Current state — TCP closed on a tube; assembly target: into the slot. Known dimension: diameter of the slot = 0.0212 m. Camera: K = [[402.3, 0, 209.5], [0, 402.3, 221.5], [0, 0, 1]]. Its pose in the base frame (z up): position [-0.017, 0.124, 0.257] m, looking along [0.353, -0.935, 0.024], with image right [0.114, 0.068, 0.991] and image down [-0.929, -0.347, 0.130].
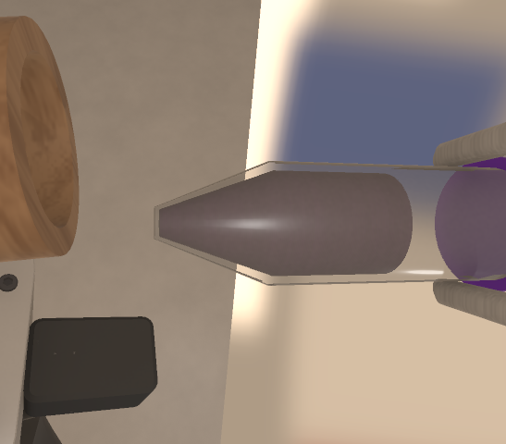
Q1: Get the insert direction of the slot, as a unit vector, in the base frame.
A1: [-0.24, 0.00, -0.97]
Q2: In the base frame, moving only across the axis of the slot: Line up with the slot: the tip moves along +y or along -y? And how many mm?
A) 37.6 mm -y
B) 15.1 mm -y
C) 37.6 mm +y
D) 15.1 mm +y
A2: D
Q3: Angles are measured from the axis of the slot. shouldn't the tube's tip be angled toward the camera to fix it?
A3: no
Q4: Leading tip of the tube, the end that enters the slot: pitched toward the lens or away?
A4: Toward the lens
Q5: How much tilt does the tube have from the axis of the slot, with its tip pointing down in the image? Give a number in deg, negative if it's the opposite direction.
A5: -6
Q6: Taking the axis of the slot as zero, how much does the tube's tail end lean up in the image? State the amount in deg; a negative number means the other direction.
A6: -6
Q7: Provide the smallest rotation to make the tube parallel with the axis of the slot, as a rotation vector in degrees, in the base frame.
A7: [-5, 4, 1]
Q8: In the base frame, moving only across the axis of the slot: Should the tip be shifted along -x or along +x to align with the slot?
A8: +x
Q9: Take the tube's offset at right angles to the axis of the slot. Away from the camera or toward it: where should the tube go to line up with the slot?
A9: Toward it
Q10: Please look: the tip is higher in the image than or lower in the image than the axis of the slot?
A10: lower
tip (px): (154, 222)
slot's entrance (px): (52, 143)
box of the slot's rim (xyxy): [20, 50, 73, 227]
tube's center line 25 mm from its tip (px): (304, 223)
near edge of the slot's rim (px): (22, 132)
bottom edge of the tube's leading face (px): (154, 239)
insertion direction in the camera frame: [-0.99, 0.09, -0.11]
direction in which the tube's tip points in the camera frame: [-0.98, 0.00, -0.17]
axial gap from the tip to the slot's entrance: 11.2 mm
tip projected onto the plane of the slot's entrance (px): (81, 229)
